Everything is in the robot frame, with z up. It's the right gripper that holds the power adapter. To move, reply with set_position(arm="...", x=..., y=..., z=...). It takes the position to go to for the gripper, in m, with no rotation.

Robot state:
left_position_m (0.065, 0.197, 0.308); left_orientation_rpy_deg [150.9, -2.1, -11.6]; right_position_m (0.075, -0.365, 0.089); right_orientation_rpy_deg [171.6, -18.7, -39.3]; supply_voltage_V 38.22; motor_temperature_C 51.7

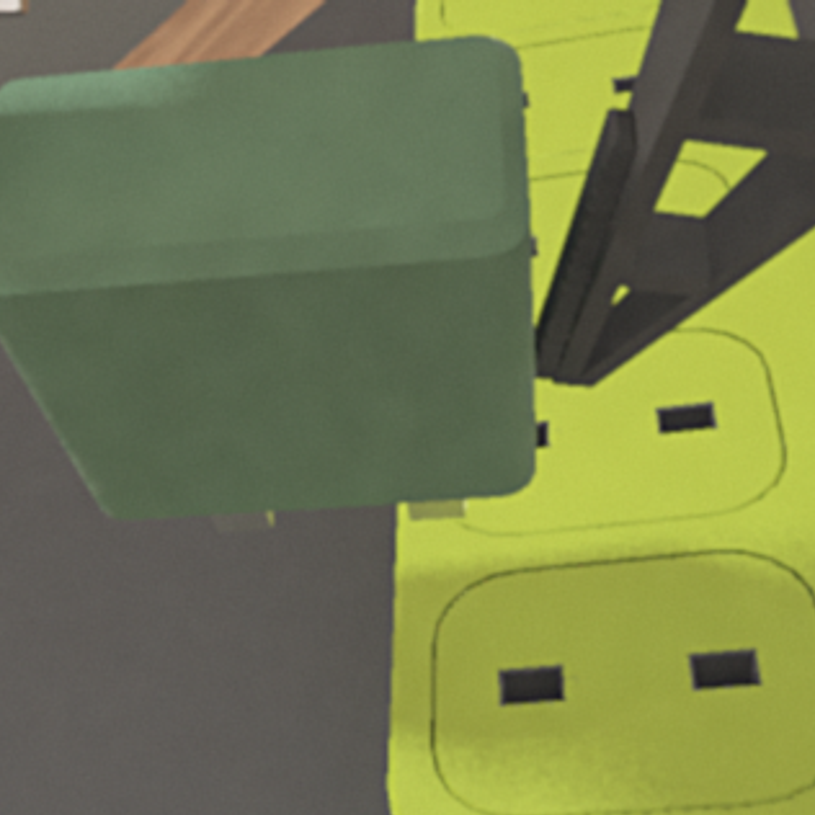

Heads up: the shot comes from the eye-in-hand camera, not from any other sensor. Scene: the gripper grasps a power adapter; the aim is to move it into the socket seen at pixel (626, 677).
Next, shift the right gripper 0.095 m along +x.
set_position(arm="right", x=0.170, y=-0.365, z=0.089)

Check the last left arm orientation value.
[150.9, -2.1, -11.6]

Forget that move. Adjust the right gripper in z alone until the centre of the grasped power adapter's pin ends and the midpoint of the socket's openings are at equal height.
set_position(arm="right", x=0.075, y=-0.365, z=0.069)
